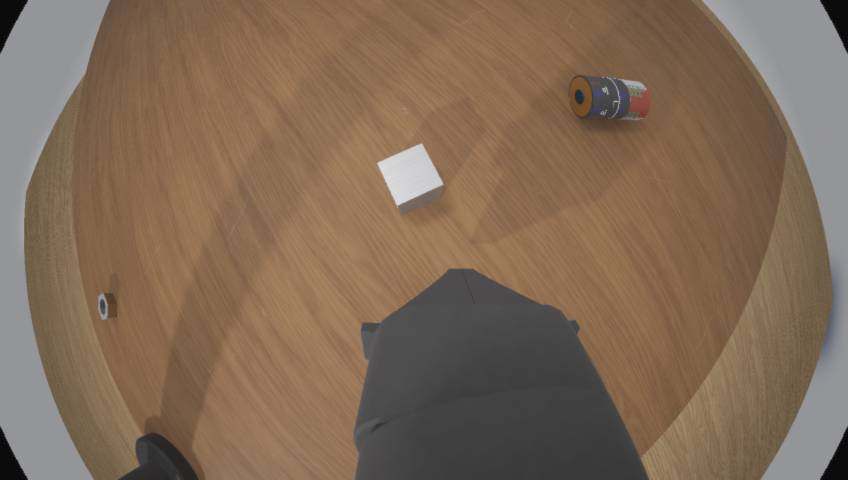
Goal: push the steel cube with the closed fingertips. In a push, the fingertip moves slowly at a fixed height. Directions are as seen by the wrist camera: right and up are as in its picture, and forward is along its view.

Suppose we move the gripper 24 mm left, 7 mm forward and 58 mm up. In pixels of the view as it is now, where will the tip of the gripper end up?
[418, 172]

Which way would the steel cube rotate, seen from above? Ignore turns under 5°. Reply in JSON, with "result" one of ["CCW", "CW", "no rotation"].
{"result": "CCW"}
